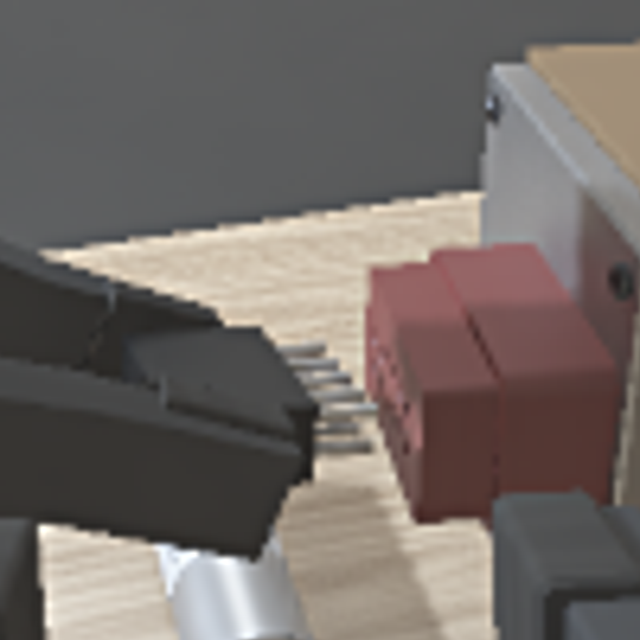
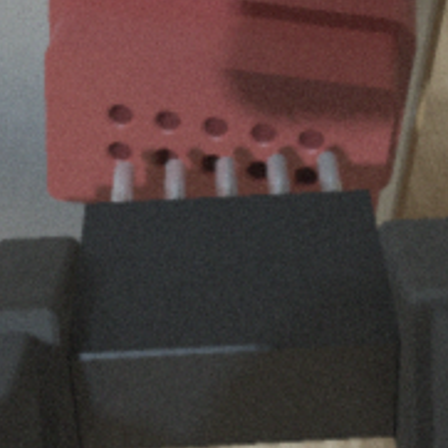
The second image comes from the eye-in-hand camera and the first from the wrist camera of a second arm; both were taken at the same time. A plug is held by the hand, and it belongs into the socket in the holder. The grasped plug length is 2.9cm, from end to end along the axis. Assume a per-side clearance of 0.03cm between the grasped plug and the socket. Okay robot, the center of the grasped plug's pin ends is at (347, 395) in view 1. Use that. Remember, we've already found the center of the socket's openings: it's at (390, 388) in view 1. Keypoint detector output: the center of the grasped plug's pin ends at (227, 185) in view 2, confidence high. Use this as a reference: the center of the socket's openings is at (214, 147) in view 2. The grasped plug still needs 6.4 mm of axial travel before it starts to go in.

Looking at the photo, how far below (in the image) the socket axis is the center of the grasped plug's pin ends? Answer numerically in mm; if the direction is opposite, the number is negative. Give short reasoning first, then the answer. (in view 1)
Leading end at (347, 395), socket at (390, 388)
Gap along the axis ≈ 6.4 mm
Pushed straight in, it lands at (394, 392)
Its miss has a component of 3.9 px down in the image
Scale that way ≈ 7.28 px/mm
Offset = 3.9 / 7.28 = 0.5 mm
Answer: 0.5
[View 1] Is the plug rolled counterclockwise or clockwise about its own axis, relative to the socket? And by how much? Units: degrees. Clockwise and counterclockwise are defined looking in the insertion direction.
6° counterclockwise
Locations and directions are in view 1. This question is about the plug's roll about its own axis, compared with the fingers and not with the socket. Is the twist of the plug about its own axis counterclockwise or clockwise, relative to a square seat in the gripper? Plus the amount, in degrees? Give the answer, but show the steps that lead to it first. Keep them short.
Across its leading end, its midline runs from (345, 418) to (349, 372)
Square in the fingers, that would run from (345, 418) to (349, 372)
So it's rolled about 0°
Answer: 0°
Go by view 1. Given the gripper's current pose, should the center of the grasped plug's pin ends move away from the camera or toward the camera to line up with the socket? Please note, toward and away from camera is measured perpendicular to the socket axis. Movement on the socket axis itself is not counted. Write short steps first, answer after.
View 1: leading end at (347, 395), socket at (390, 388)
View 2: leading end at (227, 185), socket at (214, 147)
Let g be the gap along the axis, d the offset away from view 1's camera, and s the offset downward in view 1
s ≈ 0.5 mm
In view 1 it looks 5.9 mm out along the axis: 0.98 g + 0.19 d = 5.9
In view 2 it looks 2.1 mm across the axis (right is positive): -0.79 d + 0.62 s = 2.1
Solving: g = 6.5 mm, d = -2.3 mm
Answer: Away
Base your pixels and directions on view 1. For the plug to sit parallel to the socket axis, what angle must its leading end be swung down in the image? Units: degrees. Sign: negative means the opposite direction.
0
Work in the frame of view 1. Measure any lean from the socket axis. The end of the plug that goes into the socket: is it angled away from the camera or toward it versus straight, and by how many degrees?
Away from the camera, 10°
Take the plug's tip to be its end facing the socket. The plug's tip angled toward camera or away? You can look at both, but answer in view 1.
away
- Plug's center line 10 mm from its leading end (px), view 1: (277, 401)
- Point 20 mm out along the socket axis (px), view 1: (247, 399)
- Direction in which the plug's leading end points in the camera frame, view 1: [0.95, -0.04, 0.30]
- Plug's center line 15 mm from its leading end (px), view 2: (231, 285)
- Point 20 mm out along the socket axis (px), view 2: (185, 285)
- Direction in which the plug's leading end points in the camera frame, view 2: [-0.04, -0.50, 0.87]
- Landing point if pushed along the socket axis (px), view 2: (234, 144)
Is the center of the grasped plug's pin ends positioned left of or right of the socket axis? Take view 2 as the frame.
Right
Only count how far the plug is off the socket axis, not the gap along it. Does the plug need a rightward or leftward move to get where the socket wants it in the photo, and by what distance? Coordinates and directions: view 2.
Leftward, 2.1 mm
